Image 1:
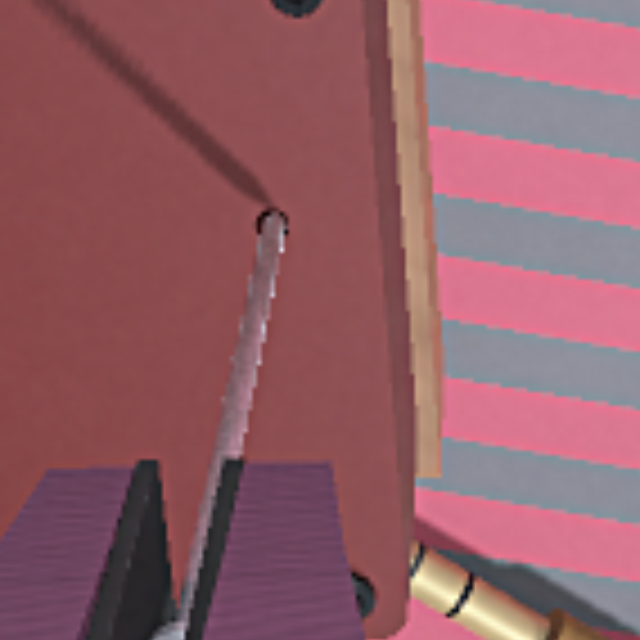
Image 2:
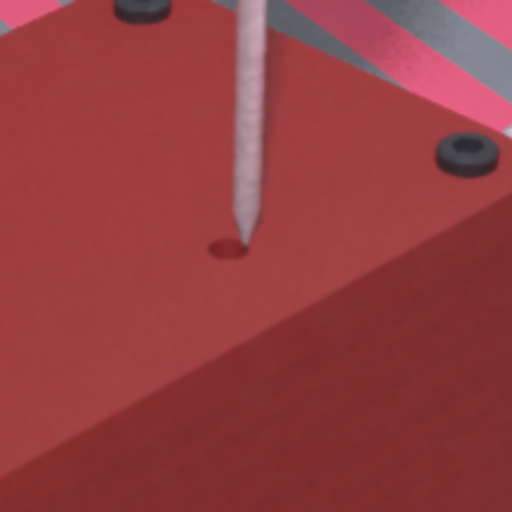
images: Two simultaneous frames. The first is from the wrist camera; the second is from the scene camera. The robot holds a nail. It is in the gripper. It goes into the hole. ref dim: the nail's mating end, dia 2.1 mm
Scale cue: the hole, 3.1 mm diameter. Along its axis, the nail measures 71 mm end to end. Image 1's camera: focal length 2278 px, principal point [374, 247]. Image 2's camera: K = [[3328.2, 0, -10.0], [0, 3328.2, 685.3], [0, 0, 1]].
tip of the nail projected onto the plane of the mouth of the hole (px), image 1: [276, 211]
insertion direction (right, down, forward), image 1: [0.04, -0.41, 0.91]
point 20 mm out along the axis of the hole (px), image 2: [234, 9]
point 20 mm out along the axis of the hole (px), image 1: [251, 320]
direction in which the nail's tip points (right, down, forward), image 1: [0.04, -0.41, 0.91]
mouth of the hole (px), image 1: [272, 225]
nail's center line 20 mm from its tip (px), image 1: [256, 307]
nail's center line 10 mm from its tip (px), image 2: [248, 126]
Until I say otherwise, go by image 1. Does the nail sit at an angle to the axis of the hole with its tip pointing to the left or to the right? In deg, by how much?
0.0 degrees
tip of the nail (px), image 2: [245, 243]
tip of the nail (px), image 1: [276, 212]
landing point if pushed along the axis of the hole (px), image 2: [245, 245]
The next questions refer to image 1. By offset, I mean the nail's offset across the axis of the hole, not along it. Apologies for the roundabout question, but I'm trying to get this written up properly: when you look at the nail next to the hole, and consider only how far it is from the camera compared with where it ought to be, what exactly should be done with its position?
Move it farther from the camera
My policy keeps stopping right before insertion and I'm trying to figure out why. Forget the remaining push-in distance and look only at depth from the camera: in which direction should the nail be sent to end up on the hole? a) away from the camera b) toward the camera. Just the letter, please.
a
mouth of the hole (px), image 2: [228, 249]
